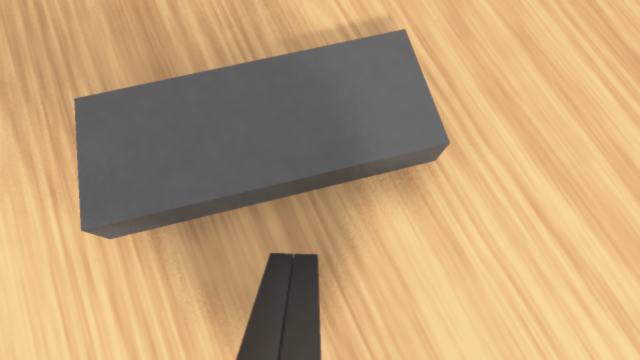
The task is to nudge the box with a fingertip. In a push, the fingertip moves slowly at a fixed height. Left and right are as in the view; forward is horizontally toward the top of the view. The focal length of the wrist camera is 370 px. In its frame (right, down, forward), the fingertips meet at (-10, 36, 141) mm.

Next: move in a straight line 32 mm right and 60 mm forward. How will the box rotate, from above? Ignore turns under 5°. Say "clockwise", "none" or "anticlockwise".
anticlockwise

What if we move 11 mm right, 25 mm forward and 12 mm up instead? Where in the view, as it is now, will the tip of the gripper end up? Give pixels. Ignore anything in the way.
(323, 201)

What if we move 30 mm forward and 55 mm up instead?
(282, 141)
